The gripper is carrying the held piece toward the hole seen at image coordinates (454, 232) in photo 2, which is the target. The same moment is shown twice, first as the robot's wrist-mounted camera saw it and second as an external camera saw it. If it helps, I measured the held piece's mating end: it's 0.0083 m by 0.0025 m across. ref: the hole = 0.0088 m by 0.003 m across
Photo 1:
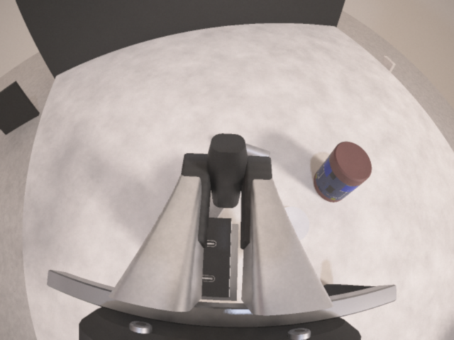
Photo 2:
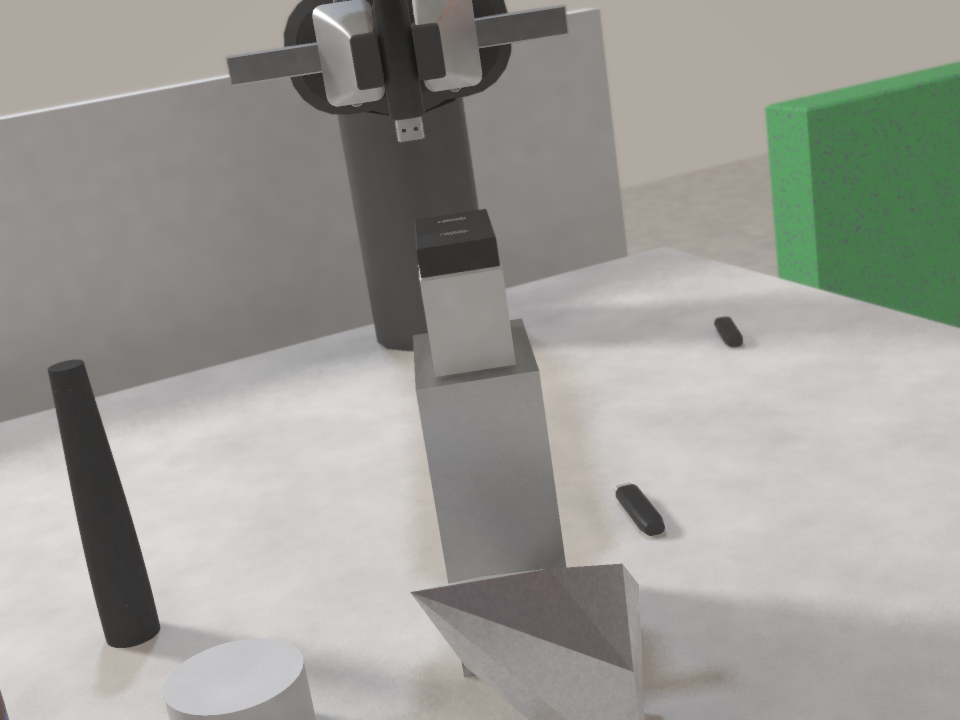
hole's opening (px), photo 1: (208, 243)
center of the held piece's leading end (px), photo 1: (225, 205)
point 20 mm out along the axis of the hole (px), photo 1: (205, 237)
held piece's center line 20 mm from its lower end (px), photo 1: (226, 187)
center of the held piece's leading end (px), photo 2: (411, 139)
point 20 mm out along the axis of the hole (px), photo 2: (445, 173)
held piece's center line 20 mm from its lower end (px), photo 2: (401, 75)
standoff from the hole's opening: 34.1 mm
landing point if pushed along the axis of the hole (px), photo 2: (428, 245)
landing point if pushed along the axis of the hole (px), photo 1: (224, 224)

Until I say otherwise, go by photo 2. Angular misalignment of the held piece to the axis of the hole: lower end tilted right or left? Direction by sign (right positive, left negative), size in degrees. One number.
0.0

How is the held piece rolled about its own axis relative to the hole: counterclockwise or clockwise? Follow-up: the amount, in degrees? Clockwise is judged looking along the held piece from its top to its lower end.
0.2 deg clockwise

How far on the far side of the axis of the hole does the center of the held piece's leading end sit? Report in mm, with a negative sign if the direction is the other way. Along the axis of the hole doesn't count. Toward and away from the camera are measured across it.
-12.2

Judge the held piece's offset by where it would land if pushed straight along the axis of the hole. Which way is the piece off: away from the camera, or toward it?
toward
